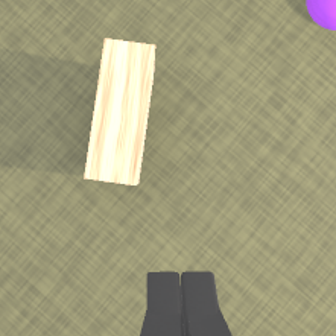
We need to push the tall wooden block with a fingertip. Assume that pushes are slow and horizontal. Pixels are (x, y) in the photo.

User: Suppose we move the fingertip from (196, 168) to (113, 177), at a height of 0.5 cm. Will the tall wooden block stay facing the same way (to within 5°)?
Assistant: No.
